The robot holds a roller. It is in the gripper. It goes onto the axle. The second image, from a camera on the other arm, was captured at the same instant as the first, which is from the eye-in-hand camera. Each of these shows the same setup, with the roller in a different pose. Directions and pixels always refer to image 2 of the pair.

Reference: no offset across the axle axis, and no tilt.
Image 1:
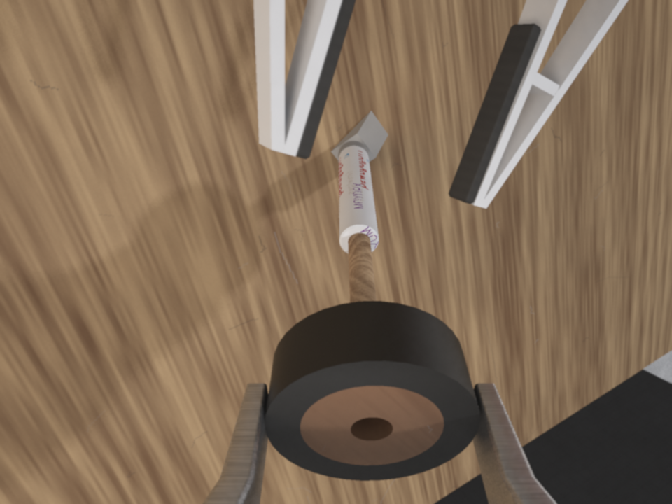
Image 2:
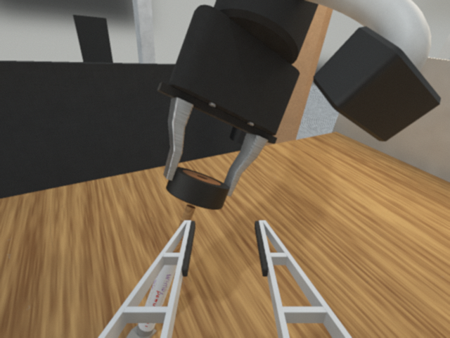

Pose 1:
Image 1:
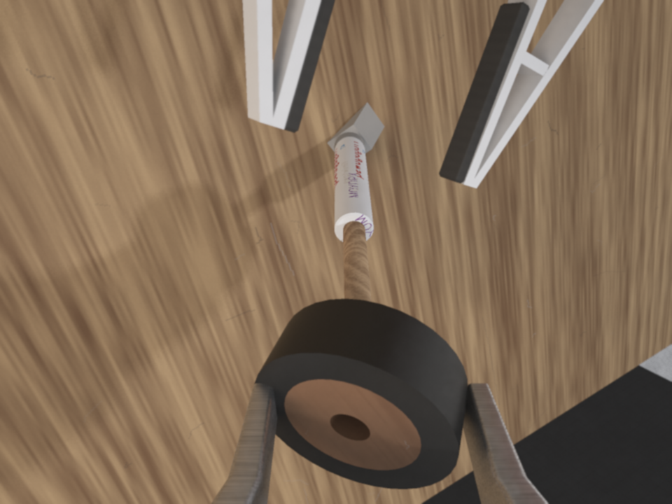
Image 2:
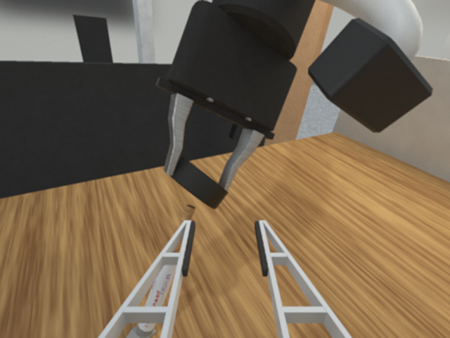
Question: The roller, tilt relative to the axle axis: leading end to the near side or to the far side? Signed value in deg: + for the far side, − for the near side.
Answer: -8
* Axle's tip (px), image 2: (191, 206)
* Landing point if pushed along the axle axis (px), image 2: (187, 204)

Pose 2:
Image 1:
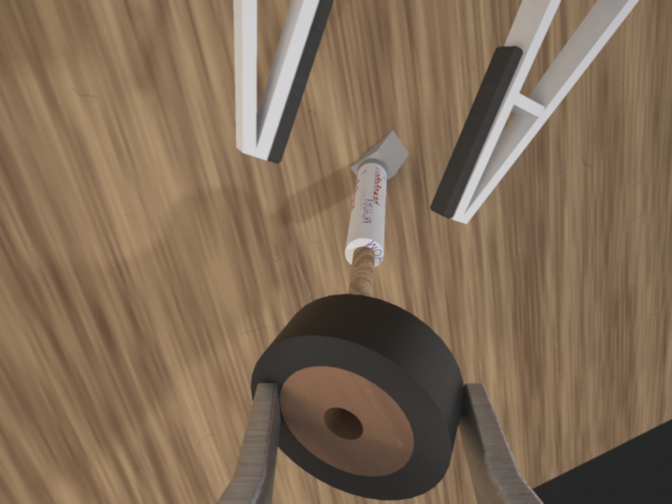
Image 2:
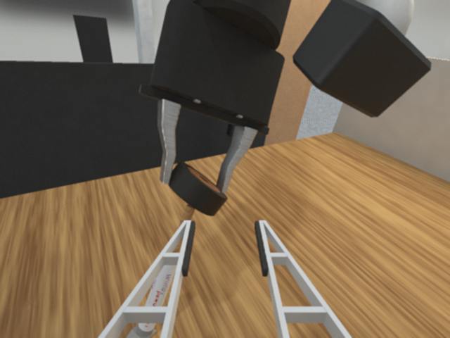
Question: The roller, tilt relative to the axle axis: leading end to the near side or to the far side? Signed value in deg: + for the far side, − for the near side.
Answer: -1
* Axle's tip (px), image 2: (191, 206)
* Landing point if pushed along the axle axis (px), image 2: (187, 206)
